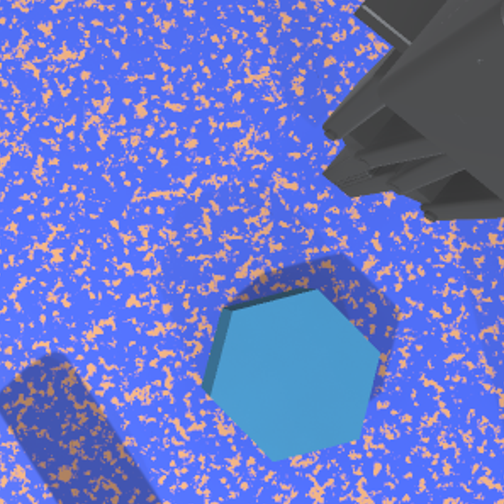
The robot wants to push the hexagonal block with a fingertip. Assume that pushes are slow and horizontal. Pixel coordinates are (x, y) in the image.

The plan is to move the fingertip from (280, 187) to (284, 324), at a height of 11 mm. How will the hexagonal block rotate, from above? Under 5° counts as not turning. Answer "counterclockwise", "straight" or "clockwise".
straight
